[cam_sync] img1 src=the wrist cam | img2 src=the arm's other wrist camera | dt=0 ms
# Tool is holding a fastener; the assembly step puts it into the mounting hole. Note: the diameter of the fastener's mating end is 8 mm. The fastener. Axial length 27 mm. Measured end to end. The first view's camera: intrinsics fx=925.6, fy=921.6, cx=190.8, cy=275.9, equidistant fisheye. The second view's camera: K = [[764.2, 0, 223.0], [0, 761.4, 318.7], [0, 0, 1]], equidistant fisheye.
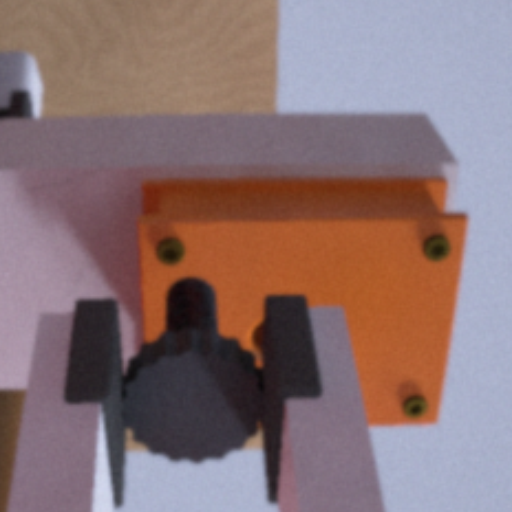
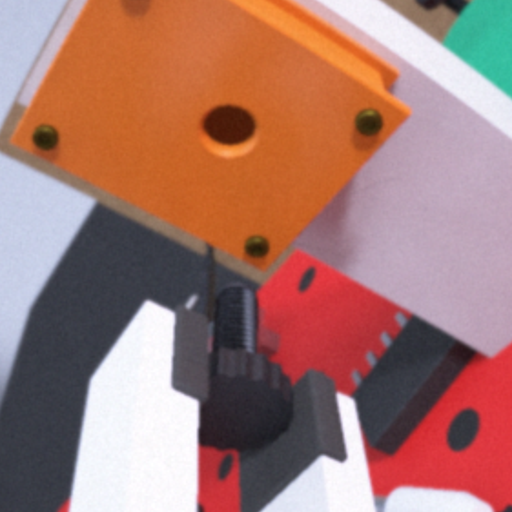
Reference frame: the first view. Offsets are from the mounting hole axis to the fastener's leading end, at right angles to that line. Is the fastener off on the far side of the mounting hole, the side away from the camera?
No

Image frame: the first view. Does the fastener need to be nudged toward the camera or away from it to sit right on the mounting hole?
Away from it

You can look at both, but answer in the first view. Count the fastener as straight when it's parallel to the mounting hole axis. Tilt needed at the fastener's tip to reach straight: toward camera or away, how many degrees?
Away, 2°

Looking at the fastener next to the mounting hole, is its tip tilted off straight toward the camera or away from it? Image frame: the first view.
Its tip is tilted off toward the camera.
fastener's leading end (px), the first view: (190, 296)
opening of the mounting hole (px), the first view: (277, 340)
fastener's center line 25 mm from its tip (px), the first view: (193, 399)
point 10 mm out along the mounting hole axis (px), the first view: (281, 372)
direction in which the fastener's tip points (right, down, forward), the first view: [-0.01, -0.53, 0.85]
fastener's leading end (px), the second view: (236, 298)
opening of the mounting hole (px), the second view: (229, 130)
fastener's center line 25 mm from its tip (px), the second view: (231, 404)
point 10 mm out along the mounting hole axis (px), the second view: (226, 161)
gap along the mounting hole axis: 16.9 mm
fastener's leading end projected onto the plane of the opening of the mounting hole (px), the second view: (240, 239)
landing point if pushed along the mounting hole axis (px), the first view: (191, 245)

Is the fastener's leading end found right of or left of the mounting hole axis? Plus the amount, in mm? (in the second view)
right, 3.4 mm
